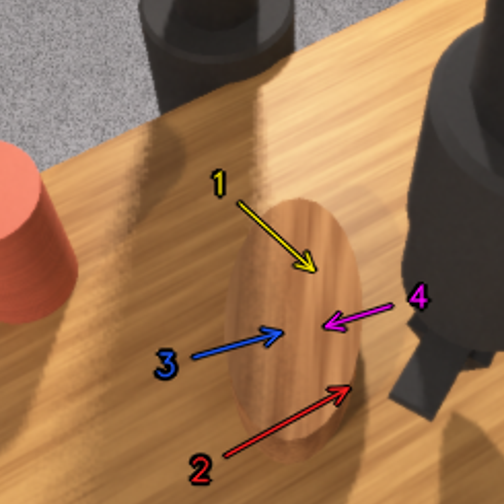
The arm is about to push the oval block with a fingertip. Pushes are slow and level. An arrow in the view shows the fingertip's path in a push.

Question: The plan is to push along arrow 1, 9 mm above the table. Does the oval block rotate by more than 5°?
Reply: Yes.
